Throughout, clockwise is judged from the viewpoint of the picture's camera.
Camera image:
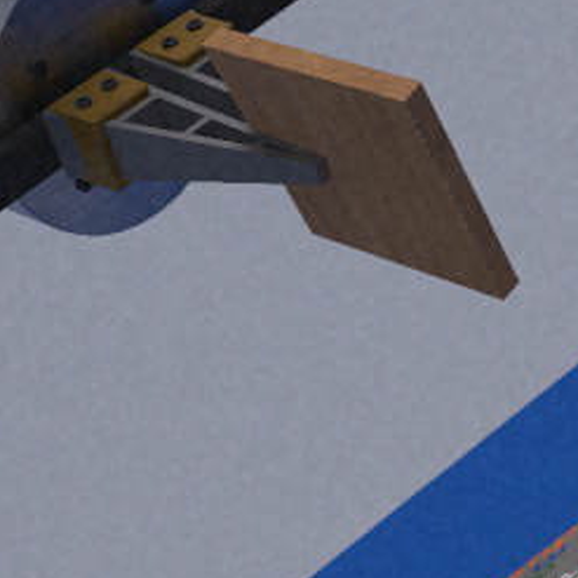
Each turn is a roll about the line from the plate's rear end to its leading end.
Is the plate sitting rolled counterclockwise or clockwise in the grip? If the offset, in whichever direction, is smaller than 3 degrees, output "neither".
counterclockwise

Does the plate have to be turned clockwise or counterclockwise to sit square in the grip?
clockwise
